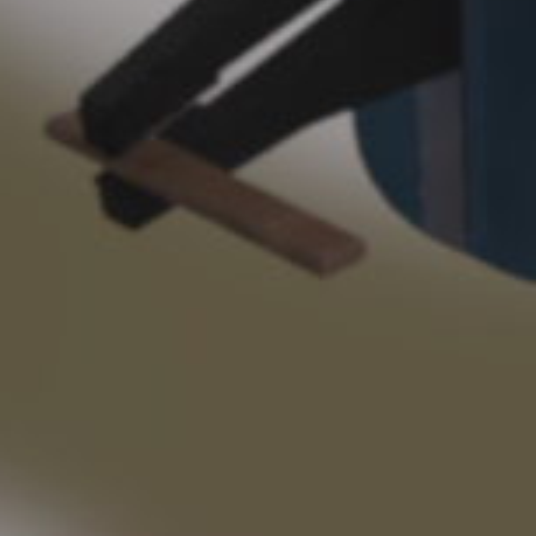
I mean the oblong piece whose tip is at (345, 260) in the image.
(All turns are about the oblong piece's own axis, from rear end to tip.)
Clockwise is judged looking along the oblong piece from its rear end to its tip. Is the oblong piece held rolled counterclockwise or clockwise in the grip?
counterclockwise

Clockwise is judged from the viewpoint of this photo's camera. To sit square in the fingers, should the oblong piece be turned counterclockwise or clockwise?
counterclockwise

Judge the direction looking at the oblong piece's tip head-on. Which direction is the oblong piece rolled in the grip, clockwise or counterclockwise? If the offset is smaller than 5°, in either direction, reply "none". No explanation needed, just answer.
clockwise

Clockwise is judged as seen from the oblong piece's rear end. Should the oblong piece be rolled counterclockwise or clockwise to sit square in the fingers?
clockwise
